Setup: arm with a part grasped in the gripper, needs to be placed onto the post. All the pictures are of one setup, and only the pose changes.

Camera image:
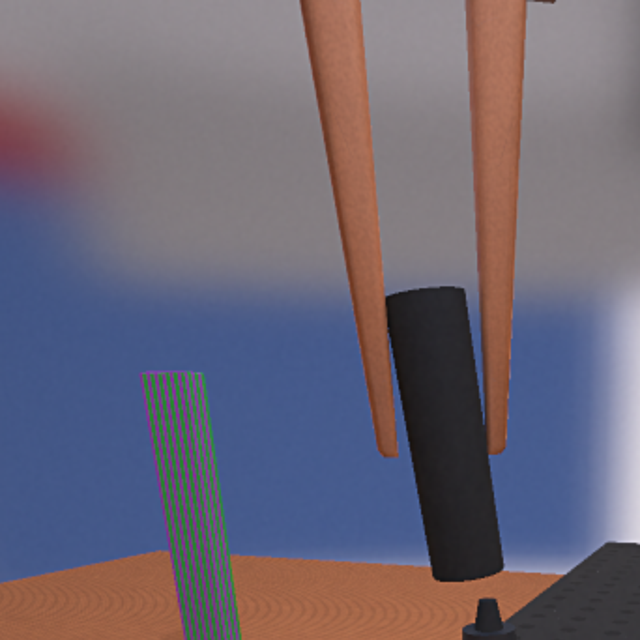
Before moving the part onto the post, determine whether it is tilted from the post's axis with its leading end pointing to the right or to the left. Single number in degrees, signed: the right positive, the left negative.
6

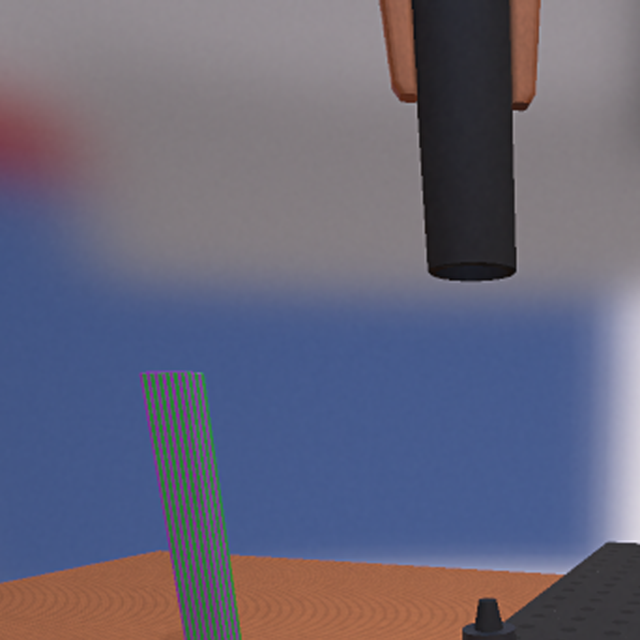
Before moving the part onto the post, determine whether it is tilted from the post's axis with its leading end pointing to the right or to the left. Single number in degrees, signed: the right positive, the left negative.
0

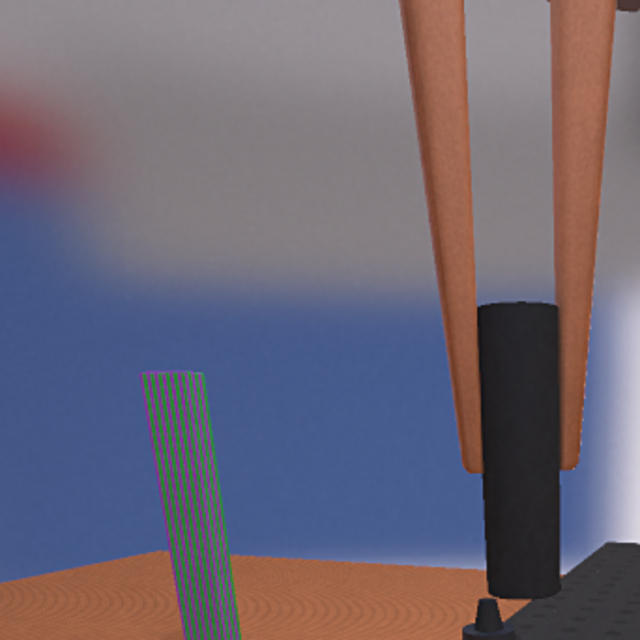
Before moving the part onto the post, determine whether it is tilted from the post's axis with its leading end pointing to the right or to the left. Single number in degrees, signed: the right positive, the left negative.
0
